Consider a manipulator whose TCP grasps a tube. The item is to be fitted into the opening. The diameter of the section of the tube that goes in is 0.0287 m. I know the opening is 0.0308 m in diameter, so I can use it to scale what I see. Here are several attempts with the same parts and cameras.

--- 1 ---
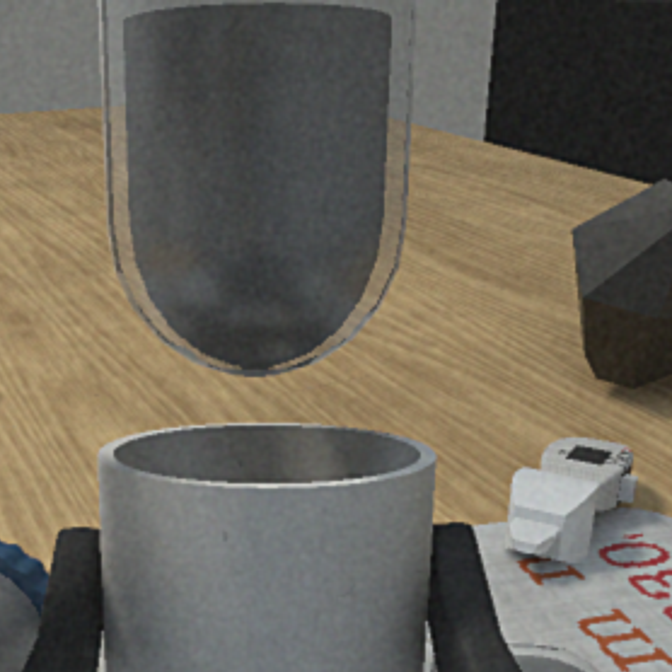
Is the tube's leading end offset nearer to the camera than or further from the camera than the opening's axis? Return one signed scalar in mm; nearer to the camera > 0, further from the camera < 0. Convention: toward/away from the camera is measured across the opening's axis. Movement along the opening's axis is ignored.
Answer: -1.7
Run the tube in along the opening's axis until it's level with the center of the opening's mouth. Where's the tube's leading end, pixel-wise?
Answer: [254, 447]
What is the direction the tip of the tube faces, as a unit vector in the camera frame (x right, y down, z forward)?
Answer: [0.01, 0.94, 0.34]

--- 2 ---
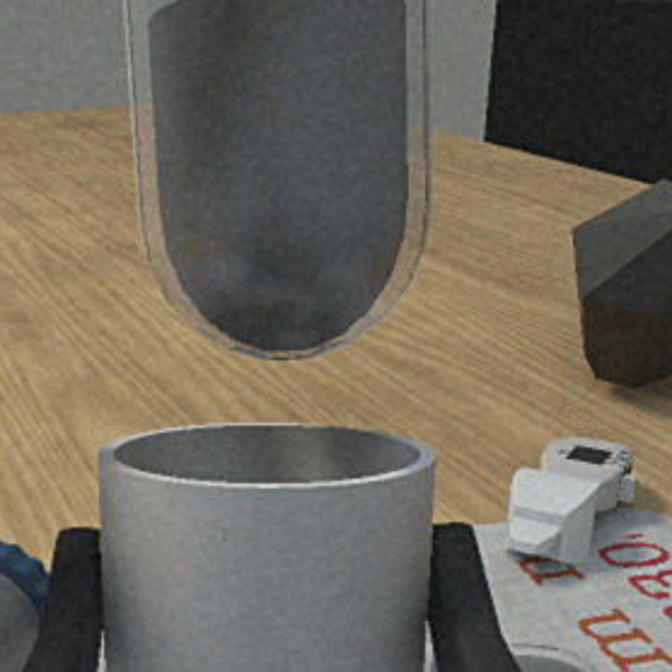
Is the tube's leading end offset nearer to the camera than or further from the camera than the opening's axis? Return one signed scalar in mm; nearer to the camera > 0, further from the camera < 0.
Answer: -3.2
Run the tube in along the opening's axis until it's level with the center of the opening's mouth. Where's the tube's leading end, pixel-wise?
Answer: [287, 444]
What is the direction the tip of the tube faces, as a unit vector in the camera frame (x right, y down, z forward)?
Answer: [0.05, 0.97, 0.23]

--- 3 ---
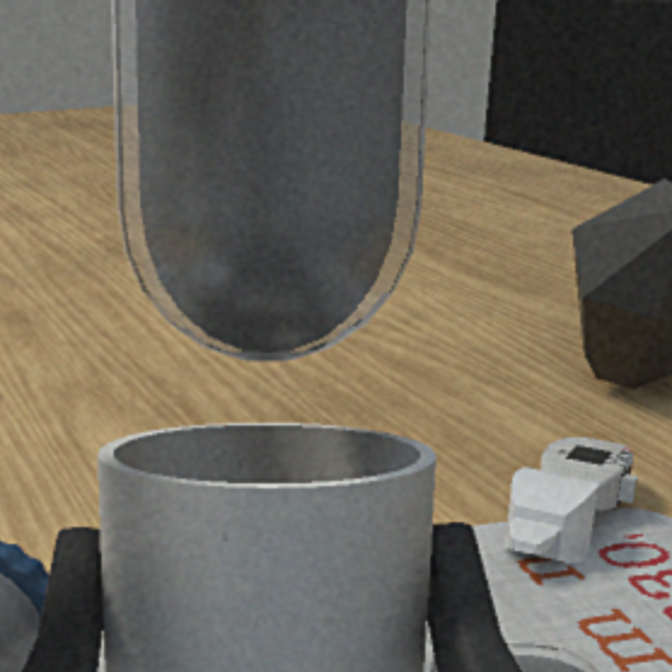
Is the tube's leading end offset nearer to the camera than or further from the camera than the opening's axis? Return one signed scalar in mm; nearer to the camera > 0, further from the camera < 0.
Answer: 0.0
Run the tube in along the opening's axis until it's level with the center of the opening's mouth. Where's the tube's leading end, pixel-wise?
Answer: [265, 450]
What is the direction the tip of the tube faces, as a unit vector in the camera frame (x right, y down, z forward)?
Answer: [0.00, 0.95, 0.30]
